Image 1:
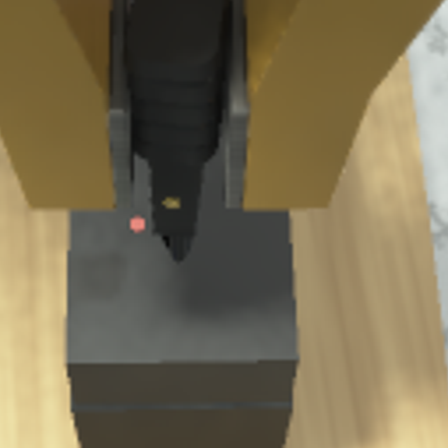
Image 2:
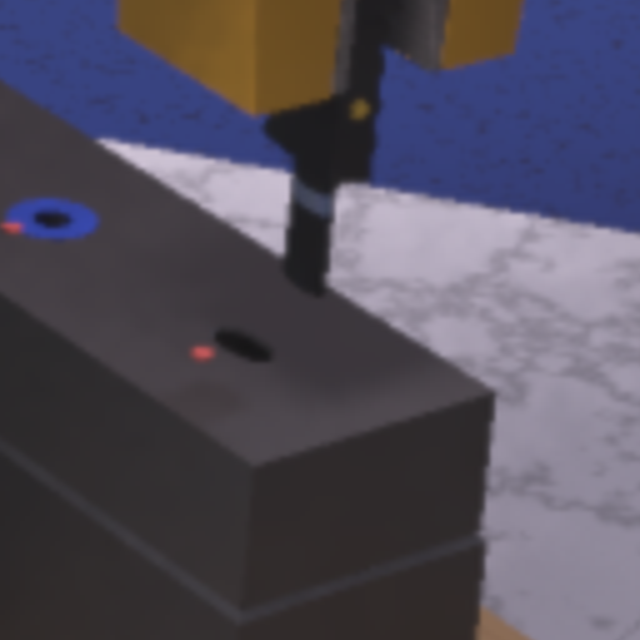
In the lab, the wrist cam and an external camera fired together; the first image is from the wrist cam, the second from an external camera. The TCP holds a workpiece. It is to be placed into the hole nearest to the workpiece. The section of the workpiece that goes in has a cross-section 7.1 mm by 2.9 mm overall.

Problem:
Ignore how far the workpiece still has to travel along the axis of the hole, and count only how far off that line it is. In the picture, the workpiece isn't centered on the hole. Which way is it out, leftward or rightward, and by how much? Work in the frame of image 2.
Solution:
Rightward, 5.5 mm
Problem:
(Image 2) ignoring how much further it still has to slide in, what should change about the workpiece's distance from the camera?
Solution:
make it farther
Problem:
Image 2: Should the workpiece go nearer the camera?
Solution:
No
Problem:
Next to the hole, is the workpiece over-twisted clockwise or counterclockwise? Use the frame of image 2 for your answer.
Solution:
clockwise
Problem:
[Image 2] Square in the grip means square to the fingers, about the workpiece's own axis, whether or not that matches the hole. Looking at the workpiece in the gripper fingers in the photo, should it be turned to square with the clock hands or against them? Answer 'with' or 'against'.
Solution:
against
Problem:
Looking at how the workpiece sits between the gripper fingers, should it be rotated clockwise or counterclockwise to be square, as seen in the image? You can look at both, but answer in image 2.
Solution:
Counterclockwise
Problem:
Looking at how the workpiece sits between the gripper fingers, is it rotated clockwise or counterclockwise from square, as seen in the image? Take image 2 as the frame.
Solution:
Clockwise
